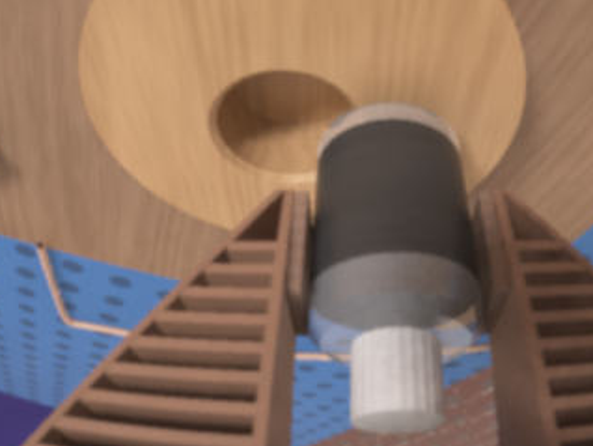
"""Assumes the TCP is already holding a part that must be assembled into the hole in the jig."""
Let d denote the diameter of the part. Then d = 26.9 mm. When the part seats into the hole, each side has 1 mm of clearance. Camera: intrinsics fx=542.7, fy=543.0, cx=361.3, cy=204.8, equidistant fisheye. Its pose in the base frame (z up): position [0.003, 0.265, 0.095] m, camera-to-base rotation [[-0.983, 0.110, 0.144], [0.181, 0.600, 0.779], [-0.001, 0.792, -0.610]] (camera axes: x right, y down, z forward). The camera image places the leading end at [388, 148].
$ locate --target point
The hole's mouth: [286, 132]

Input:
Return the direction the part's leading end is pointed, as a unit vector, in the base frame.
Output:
[0.00, 0.00, -1.00]
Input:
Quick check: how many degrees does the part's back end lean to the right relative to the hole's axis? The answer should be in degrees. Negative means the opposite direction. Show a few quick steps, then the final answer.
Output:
Leading end at [388, 148]
50 mm back along its center line: [397, 407]
If it were straight, that would be at [397, 407]
The difference has a component of 0.0 px to the right
At about 6.97 px/mm, that's 0.0 / 6.97 = 0.0 mm
Its back end leans asin(0.0 / 50) = 0° that way
So: 0
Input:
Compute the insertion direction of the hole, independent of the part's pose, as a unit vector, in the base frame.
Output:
[0.00, 0.00, -1.00]
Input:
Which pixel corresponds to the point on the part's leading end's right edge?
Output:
[446, 151]
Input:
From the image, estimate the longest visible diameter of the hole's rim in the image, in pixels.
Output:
144
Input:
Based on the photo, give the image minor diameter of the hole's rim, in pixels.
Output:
102
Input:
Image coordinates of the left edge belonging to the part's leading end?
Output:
[329, 145]
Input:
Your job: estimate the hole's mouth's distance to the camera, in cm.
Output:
10.9 cm
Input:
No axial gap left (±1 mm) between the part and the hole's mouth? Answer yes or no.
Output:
no
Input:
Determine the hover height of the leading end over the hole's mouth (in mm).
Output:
4.4
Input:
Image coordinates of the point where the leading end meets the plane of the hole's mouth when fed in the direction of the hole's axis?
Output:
[387, 131]
